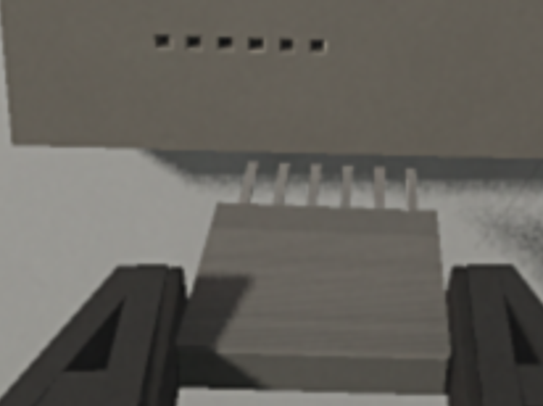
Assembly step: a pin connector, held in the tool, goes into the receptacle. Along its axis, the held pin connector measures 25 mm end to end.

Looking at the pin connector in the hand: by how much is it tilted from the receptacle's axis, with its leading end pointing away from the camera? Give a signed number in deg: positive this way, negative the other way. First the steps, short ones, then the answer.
Leading end at (332, 169)
20 mm back along its center line: (317, 323)
If it were straight, that would be at (324, 321)
The difference has a component of 3.0 px away from the camera
At about 9.27 px/mm, that's 3.0 / 9.27 = 0.3 mm
Its back end leans asin(0.3 / 20) = 1° that way, so its leading end points towards the camera
Final answer: -1
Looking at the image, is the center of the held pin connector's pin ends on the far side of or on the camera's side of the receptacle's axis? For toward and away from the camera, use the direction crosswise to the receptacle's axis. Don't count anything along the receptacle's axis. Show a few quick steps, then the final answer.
Leading end at (332, 169), receptacle at (241, 44)
Gap along the axis ≈ 6.6 mm
Pushed straight in, it lands at (333, 133)
Its miss has a component of 75.9 px away from the camera
Scale that way ≈ 7.52 px/mm
Offset = 75.9 / 7.52 = 10.1 mm
Final answer: Far side
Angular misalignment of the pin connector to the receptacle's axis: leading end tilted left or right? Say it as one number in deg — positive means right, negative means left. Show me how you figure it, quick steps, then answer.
Leading end at (332, 169)
20 mm back along its center line: (317, 323)
If it were straight, that would be at (324, 321)
The difference has a component of 6.2 px left
At about 11.56 px/mm, that's 6.2 / 11.56 = 0.5 mm
Its back end leans asin(0.5 / 20) = 1° that way, so its leading end points right
Final answer: +1
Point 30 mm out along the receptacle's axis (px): (183, 240)
